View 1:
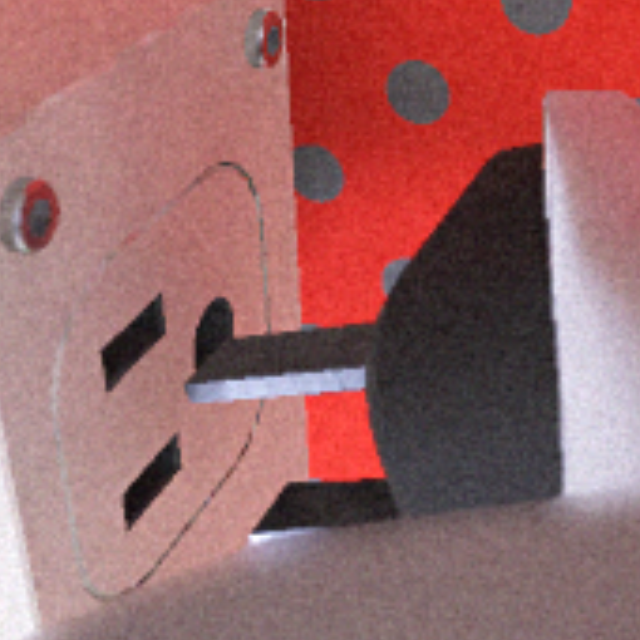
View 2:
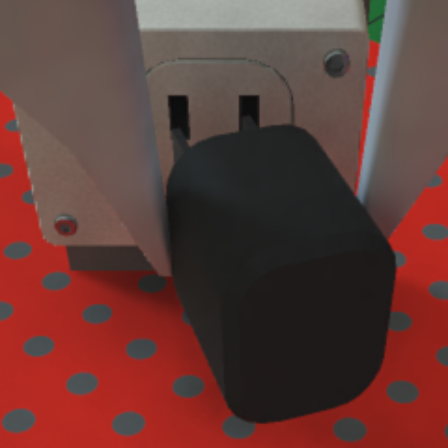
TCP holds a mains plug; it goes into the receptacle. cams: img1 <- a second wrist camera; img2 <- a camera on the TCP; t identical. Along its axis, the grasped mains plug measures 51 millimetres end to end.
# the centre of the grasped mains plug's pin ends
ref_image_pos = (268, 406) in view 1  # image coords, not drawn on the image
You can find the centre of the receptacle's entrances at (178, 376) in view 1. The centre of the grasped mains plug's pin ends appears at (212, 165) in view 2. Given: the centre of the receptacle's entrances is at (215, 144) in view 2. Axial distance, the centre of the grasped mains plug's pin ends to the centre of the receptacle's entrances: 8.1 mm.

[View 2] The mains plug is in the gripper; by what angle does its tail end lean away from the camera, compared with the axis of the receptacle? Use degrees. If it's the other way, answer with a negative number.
-2

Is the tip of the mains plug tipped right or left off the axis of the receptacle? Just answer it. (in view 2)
Left

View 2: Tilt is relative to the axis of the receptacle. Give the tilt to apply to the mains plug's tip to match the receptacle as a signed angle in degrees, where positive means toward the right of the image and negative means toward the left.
+19°

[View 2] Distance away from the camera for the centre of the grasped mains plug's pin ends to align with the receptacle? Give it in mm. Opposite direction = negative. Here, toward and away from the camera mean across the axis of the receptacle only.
0.7

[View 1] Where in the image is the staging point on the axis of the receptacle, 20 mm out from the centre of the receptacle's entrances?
(420, 431)

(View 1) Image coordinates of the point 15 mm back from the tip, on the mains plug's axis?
(447, 391)

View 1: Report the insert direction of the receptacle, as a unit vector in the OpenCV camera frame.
[-0.93, -0.18, 0.32]

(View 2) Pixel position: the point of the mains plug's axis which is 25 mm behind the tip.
(257, 244)

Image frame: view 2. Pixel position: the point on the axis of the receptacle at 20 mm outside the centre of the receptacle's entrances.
(211, 207)

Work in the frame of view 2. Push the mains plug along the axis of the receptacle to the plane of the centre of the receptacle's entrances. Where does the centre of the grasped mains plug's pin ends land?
(213, 141)

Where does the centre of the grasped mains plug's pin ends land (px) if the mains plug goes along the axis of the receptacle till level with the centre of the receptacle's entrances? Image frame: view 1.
(173, 384)
